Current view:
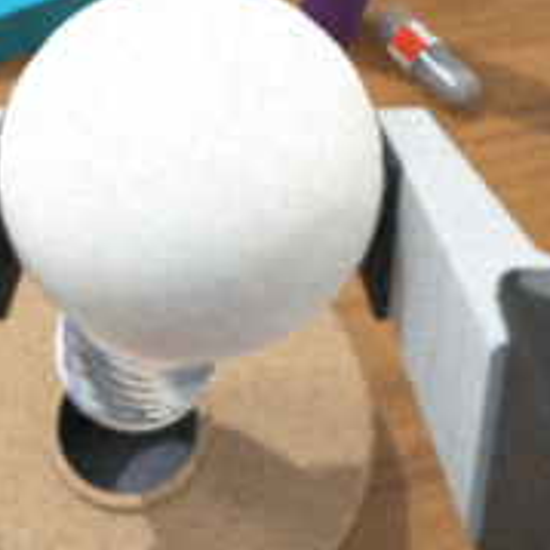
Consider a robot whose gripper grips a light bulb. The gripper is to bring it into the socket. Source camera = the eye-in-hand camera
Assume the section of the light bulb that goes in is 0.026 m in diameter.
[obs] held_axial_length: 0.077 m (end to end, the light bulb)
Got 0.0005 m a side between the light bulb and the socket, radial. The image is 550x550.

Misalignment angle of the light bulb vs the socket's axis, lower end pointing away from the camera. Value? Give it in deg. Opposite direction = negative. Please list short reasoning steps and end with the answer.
Lower end at (133, 356)
50 mm back along its center line: (184, 189)
If it were straight, that would be at (137, 187)
The difference has a component of 0.2 px nearer to the camera
At about 6.8 px/mm, that's 0.2 / 6.8 = 0.0 mm
Its tail end leans asin(0.0 / 50) = 0° that way
So: 0
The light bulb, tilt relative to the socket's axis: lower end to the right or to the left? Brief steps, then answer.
Lower end at (133, 356)
50 mm back along its center line: (184, 189)
If it were straight, that would be at (137, 187)
The difference has a component of 46.4 px to the right
At about 8.15 px/mm, that's 46.4 / 8.15 = 5.7 mm
Its tail end leans asin(5.7 / 50) = 7° that way, so its lower end points to the left
So: Left
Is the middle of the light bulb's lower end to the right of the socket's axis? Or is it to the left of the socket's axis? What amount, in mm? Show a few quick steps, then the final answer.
Lower end at (133, 356), socket at (127, 421)
Gap along the axis ≈ 30.2 mm
Pushed straight in, it lands at (132, 423)
Its miss has a component of 4.4 px to the right
Scale that way ≈ 5.27 px/mm
Offset = 4.4 / 5.27 = 0.8 mm
So: Right, 0.8 mm
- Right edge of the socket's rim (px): (198, 421)
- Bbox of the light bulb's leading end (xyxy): [61, 292, 203, 427]
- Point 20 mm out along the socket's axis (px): (128, 379)
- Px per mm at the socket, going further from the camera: 5.2
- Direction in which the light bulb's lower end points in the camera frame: [-0.17, 0.62, 0.77]
